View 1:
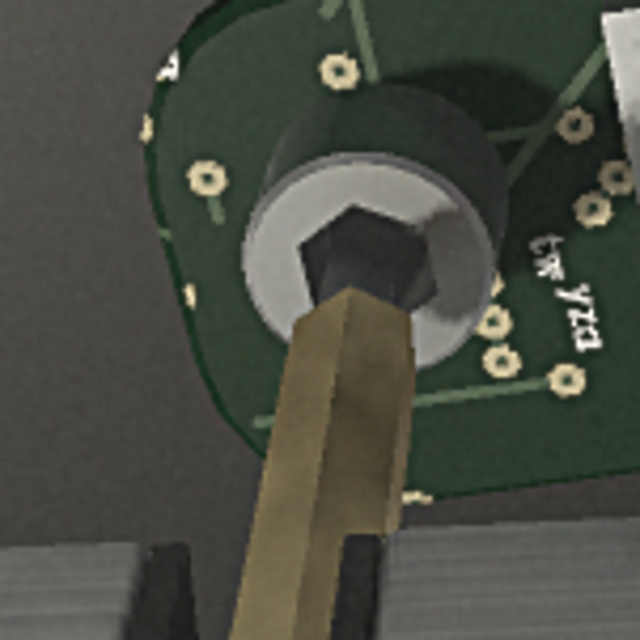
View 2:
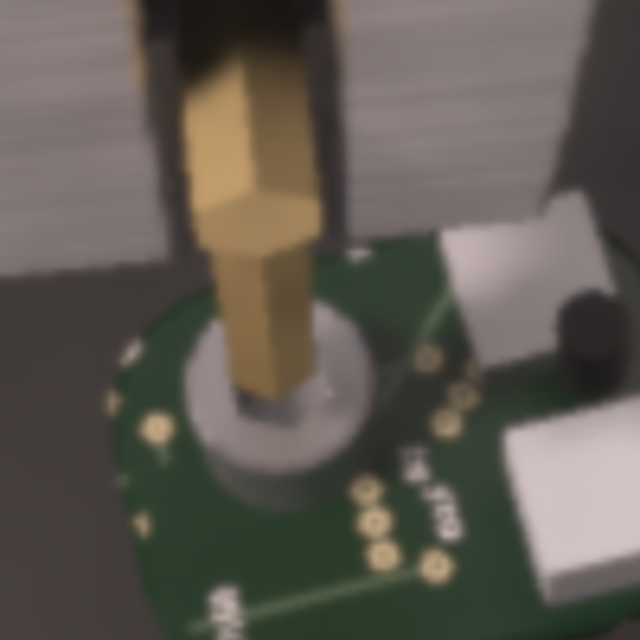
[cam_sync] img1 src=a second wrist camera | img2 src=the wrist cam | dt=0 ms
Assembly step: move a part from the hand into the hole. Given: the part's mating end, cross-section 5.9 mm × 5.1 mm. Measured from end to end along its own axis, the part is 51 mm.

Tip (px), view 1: x=356, y=345
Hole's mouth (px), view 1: x=368, y=269
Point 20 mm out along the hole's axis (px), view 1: x=309, y=492
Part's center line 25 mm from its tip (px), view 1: x=313, y=614
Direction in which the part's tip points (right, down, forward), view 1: [-0.06, -0.39, 0.92]
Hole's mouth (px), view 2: x=278, y=380
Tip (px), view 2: x=271, y=358
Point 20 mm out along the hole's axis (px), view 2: x=242, y=250
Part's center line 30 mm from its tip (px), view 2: x=244, y=98
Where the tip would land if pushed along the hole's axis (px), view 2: x=281, y=393
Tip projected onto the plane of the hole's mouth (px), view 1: x=371, y=286

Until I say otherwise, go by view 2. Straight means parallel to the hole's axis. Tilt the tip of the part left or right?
Right

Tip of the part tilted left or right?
Left

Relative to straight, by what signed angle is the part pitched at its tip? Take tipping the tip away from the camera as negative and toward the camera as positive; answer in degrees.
+3°

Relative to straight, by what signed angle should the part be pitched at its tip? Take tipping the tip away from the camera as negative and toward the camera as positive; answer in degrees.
-3°

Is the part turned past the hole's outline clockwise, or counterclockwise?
clockwise

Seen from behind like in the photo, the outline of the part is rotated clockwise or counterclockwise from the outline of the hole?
clockwise

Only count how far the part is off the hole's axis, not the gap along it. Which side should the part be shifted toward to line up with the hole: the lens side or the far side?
the far side

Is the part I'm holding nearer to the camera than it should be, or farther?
It's nearer than it should be.

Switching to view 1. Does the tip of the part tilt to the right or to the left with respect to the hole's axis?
Left

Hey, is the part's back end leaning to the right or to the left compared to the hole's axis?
Right
